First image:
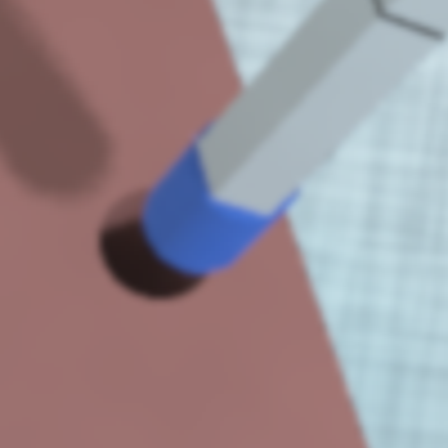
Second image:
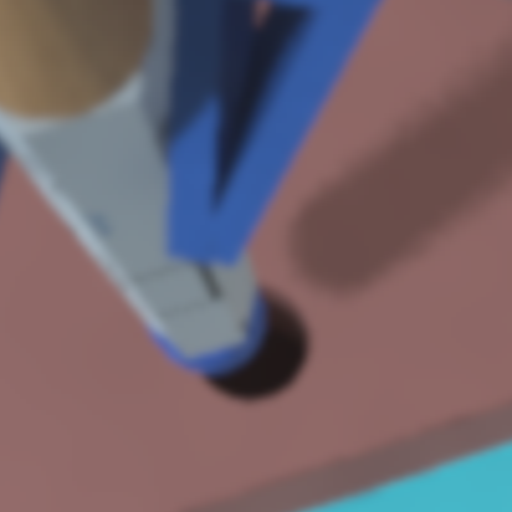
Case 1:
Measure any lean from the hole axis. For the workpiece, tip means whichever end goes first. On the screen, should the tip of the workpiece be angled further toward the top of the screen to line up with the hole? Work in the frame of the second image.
No

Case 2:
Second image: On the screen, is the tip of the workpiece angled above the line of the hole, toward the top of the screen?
Yes

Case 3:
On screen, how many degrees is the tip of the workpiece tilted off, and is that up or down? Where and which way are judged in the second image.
2°, up

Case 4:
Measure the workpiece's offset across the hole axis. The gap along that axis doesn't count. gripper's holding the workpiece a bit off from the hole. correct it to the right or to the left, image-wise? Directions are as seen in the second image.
to the right
